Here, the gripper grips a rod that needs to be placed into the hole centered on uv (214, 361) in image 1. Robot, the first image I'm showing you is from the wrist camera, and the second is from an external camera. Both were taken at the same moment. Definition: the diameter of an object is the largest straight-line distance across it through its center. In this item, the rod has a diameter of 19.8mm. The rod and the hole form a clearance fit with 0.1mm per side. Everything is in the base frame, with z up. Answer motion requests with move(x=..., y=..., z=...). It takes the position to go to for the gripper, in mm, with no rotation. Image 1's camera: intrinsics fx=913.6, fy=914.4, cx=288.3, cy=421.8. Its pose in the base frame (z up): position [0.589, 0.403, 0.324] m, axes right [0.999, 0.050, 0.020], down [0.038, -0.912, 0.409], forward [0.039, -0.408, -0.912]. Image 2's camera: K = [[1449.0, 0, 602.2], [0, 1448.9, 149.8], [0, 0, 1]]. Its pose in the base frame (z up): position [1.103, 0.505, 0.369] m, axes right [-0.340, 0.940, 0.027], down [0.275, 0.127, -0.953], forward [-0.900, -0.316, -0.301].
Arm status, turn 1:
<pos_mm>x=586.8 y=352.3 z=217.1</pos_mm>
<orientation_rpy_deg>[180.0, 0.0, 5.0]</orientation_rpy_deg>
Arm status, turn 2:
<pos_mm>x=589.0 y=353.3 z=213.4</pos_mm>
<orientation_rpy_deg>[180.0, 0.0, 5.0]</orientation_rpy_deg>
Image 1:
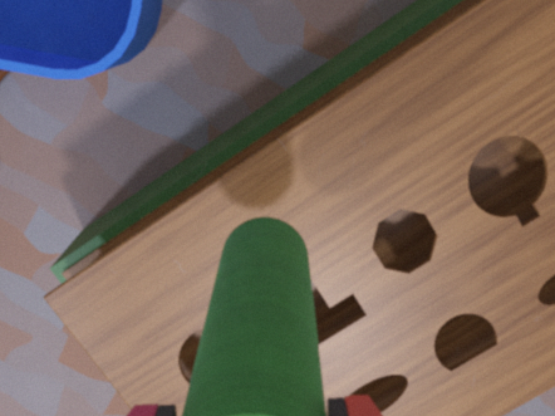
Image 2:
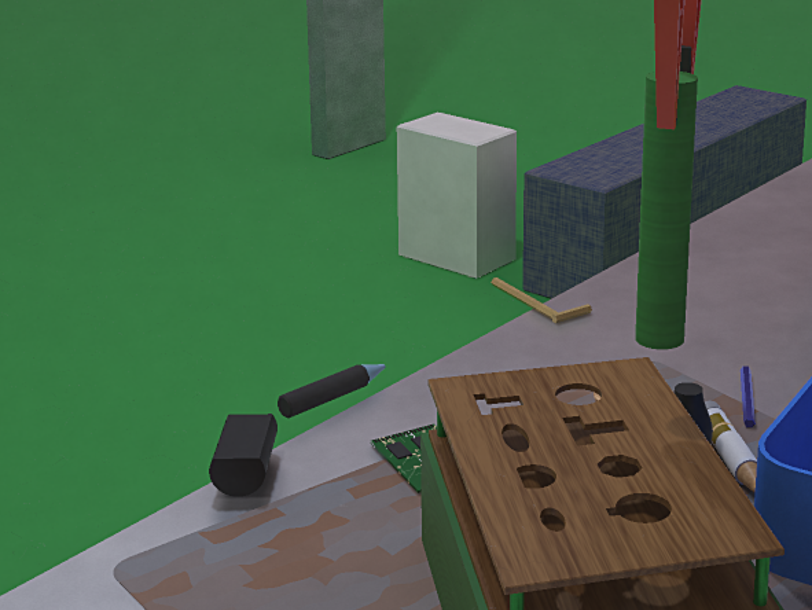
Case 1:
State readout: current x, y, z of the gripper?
x=589.0 y=353.3 z=213.4

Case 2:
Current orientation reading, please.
[180.0, 0.0, 5.0]

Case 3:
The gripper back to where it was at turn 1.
move(x=586.8, y=352.3, z=217.1)

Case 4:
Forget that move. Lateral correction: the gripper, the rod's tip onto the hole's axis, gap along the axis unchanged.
move(x=576.0, y=314.3, z=213.4)
